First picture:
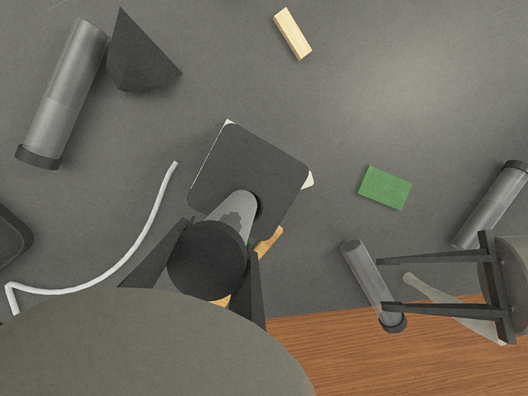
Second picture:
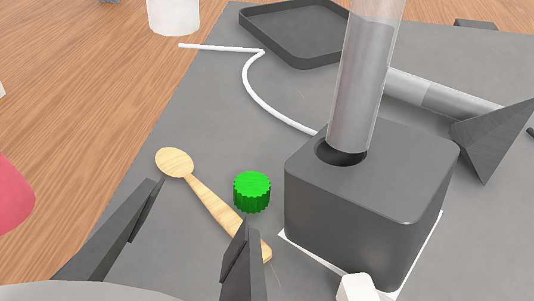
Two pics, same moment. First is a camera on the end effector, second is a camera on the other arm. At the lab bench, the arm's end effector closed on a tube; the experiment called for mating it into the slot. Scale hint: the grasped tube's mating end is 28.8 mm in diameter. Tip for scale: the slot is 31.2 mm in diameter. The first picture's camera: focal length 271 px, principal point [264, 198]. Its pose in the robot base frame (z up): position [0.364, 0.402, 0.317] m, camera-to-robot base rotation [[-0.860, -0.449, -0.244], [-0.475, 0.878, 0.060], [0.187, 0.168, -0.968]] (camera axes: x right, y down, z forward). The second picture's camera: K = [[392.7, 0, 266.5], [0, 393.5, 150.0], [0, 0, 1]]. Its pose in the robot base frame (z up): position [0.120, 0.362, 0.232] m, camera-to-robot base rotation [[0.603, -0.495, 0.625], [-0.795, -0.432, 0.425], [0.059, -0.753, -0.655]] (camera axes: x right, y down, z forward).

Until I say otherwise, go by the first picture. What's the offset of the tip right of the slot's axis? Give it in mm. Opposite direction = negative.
-2.3

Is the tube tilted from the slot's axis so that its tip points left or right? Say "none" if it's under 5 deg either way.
Right

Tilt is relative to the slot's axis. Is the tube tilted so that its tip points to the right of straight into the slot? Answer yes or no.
yes

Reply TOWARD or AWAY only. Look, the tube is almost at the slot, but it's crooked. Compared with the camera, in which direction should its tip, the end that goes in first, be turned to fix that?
TOWARD

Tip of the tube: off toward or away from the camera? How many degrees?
Away, 8°

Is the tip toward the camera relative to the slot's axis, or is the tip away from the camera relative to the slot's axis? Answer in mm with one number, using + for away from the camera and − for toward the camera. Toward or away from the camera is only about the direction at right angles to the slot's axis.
-4.6

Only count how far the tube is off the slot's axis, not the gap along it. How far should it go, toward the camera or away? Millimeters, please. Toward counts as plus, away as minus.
-4.6 mm
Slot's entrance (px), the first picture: [245, 208]
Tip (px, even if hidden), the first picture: [241, 204]
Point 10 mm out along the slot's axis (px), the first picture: [245, 211]
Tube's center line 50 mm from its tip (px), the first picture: [234, 217]
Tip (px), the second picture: [346, 143]
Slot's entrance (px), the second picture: [340, 149]
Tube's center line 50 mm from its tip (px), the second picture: [363, 70]
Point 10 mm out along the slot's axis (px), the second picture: [341, 137]
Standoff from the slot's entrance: 3.0 mm
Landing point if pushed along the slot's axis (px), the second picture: [346, 147]
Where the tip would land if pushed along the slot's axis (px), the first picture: [241, 204]

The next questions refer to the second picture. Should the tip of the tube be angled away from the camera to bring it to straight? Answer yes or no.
yes

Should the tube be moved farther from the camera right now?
No
